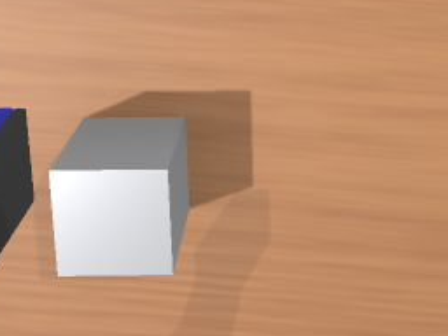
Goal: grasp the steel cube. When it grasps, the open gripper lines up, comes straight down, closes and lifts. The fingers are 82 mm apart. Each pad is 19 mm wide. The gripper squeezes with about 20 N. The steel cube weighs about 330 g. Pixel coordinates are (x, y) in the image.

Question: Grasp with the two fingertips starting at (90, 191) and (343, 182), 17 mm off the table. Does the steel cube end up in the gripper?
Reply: No.
